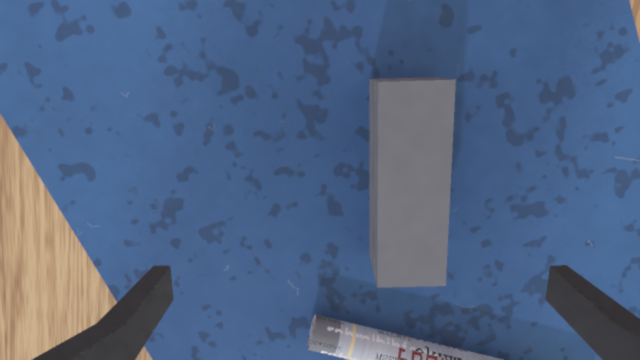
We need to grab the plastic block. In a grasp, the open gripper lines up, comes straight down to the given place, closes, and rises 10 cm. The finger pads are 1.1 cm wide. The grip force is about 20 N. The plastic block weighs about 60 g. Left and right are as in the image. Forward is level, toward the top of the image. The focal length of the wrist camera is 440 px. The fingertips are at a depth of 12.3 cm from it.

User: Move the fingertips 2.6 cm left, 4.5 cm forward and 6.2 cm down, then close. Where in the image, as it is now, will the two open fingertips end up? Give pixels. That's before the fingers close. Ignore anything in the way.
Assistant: (149, 102) and (418, 101)

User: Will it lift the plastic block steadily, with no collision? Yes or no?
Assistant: No

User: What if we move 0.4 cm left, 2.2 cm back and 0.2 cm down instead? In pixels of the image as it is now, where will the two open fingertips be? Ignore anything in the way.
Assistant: (168, 346) and (522, 346)

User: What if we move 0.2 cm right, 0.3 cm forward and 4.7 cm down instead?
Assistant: (218, 216) and (493, 215)

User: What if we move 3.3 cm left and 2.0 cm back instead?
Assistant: (66, 345) and (425, 346)
